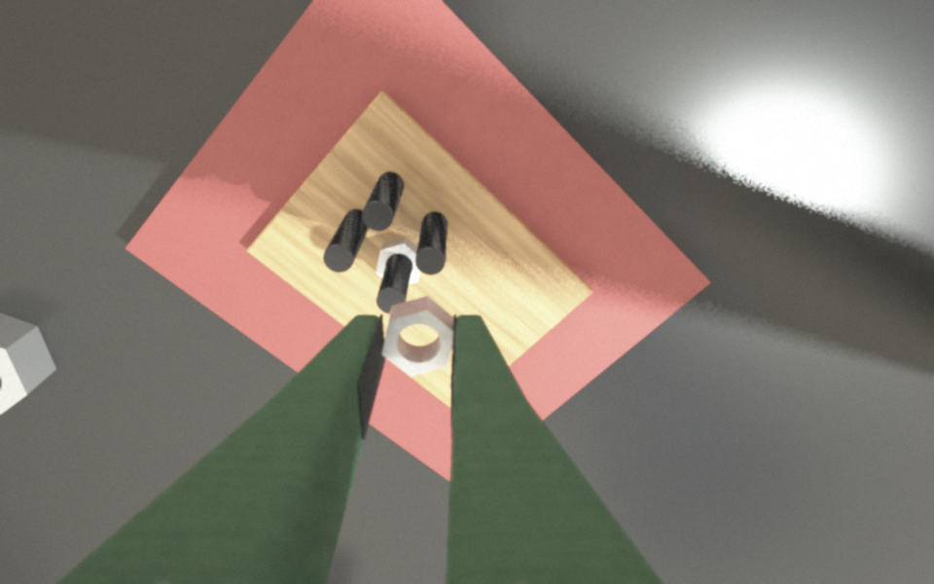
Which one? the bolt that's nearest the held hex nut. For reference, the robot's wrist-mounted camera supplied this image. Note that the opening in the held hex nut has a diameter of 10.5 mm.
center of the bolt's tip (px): (430, 261)
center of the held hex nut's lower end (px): (419, 327)
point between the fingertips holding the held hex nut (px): (419, 337)
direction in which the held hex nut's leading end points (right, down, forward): [-0.05, -0.41, 0.91]
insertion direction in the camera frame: [-0.01, -0.42, 0.91]
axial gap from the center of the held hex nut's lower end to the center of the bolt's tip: 43 mm
